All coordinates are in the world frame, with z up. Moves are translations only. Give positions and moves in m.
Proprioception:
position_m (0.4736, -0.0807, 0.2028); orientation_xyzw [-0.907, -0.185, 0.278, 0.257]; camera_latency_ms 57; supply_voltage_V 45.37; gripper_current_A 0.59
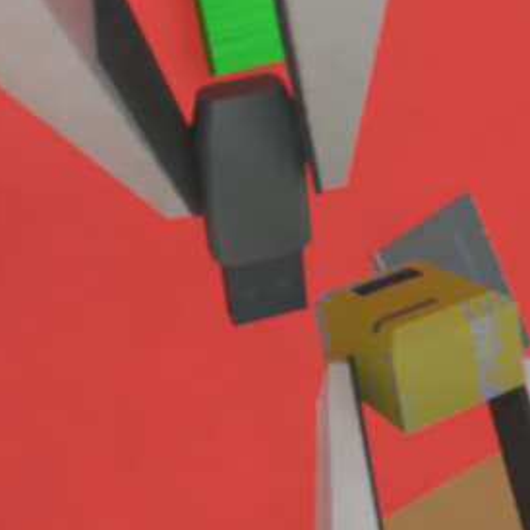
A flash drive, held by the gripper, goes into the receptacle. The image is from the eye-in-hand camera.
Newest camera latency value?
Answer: 57 ms

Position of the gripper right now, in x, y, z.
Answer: (0.4736, -0.0807, 0.2028)
